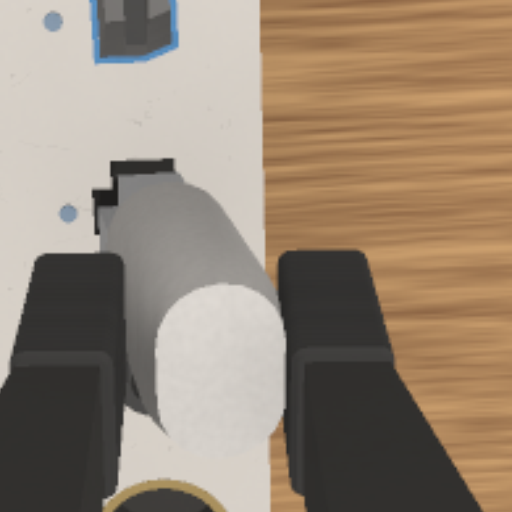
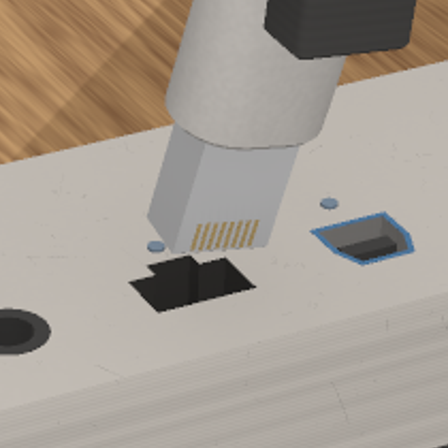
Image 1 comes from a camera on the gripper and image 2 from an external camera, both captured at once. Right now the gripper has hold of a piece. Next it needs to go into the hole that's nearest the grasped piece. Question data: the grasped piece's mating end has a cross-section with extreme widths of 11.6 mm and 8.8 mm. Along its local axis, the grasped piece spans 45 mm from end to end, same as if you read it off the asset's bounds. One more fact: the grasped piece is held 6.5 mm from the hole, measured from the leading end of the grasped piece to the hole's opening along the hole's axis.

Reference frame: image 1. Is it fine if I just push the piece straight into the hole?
No. Swing the piece's tail end 8.0° left and 10.4° farther from the camera, pivoting on its tip. Shift the piece 1 mm left and 1 mm farther from the camera. Then slide it straight in.
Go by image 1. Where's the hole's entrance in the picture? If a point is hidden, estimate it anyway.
(145, 210)
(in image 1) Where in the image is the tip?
(149, 226)
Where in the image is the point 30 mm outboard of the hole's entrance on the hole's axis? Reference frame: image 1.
(138, 342)
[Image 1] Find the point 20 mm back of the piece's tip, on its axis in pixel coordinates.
(176, 280)
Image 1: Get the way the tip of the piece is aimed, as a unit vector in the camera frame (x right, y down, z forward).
[-0.17, -0.28, 0.95]
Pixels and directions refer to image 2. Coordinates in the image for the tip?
(206, 233)
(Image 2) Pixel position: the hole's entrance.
(192, 284)
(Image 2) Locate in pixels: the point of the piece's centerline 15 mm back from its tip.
(242, 117)
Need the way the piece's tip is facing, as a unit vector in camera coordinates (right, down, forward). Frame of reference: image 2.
[-0.21, 0.74, 0.64]
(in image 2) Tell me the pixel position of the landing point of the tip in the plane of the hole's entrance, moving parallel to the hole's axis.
(203, 285)
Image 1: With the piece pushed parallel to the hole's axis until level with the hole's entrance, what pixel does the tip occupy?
(151, 201)
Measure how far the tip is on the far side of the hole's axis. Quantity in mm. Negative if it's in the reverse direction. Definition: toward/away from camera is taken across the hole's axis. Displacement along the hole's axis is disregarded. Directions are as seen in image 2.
0
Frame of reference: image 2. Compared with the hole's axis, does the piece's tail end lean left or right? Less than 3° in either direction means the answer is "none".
right
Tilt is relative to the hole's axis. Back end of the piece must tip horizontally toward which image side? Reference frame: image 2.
Left
